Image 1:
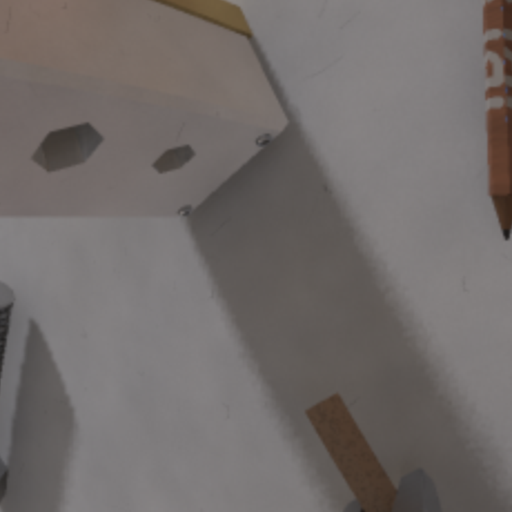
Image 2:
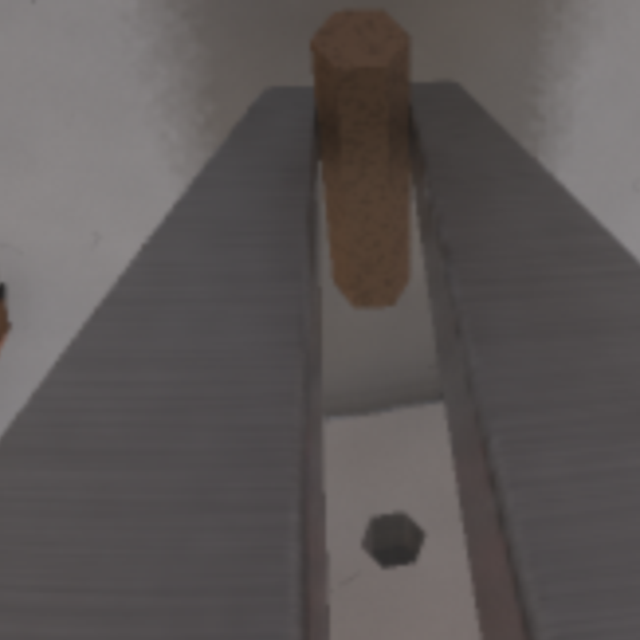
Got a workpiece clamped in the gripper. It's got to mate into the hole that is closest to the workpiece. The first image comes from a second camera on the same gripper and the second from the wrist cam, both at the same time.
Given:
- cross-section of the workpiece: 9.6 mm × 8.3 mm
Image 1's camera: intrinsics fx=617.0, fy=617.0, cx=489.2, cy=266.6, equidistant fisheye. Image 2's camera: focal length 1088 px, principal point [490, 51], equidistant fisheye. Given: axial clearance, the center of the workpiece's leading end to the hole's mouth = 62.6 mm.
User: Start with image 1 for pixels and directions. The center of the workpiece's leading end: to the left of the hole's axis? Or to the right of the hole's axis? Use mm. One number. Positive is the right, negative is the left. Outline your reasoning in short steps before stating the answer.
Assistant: Tip at [321, 402], hole at [173, 159]
Gap along the axis ≈ 62.6 mm
Pushed straight in, it lands at [203, 162]
Its miss has a component of 25.8 px to the right
Scale that way ≈ 4.25 px/mm
Offset = 25.8 / 4.25 = 6.1 mm
Answer: 6.1
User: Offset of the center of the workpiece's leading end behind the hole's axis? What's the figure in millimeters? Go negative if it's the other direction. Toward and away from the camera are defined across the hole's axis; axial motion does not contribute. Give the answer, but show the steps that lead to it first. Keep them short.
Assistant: Image 1: tip at [321, 402], hole at [173, 159]
Image 2: tip at [372, 280], hole at [393, 539]
Let g be the gap along the axis, d the offset away from image 1's camera, and s the offset to the right in image 1
s ≈ 6.1 mm
In image 1 it looks 58.9 mm out along the axis: 0.88 g + 0.47 d - 0.01 s = 58.9
In image 2 it looks 32.0 mm out along the axis: 0.37 g + 0.83 d + 0.42 s = 32.0
Solving: g = 63.1 mm, d = 7.3 mm
Answer: 7.3
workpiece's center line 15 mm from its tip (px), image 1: [356, 462]
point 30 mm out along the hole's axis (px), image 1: [224, 275]
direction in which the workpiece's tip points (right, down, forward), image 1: [-0.51, -0.85, 0.09]
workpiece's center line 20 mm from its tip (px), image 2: [366, 174]
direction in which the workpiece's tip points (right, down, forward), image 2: [-0.05, 0.74, 0.67]
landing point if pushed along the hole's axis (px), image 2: [380, 488]
